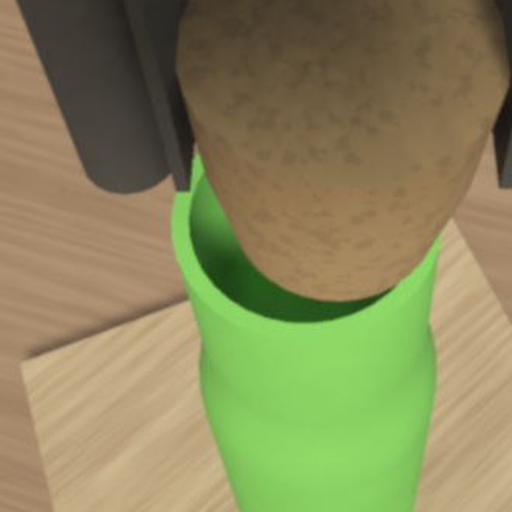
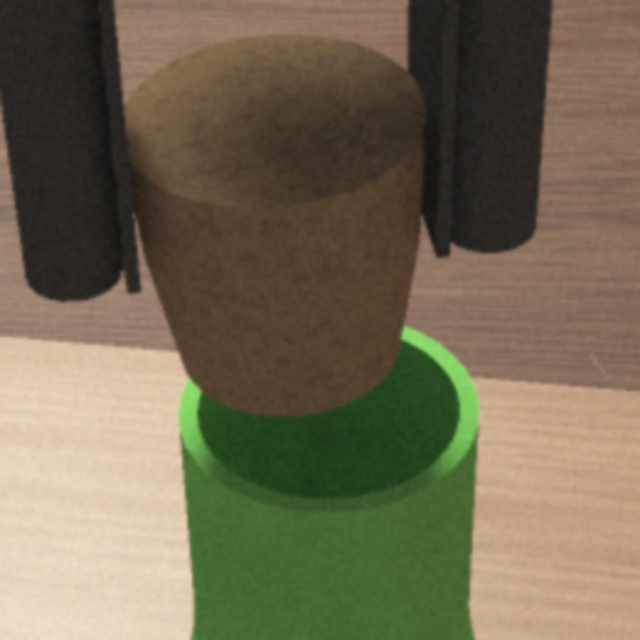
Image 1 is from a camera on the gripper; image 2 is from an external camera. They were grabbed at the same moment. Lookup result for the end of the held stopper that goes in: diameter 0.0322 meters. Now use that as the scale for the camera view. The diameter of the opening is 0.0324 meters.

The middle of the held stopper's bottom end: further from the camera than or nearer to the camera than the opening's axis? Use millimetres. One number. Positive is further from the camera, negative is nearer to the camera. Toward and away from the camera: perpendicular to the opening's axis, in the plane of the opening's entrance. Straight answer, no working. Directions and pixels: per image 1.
-4
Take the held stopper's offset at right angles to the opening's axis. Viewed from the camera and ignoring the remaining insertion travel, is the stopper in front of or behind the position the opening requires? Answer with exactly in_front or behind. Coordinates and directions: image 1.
in_front
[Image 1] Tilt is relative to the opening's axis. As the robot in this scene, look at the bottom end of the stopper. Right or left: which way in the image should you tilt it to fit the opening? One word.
right
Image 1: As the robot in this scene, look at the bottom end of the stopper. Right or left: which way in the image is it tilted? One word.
left
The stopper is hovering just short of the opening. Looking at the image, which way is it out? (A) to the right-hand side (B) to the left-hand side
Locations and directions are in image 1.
A
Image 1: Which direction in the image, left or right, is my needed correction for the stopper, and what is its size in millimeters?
Left, 4 mm
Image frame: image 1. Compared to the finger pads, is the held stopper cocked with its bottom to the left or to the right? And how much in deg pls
2° left
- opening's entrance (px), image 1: (307, 212)
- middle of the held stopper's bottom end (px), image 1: (335, 204)
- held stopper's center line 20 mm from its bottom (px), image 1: (340, 113)
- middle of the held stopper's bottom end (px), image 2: (290, 343)
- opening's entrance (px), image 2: (328, 408)
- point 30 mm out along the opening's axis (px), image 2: (325, 207)
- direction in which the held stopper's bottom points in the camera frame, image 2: [0.07, 0.71, 0.70]
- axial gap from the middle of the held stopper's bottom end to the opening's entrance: 8 mm
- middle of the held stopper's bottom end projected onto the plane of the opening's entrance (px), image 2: (291, 393)
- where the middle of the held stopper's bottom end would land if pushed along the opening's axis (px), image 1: (336, 234)
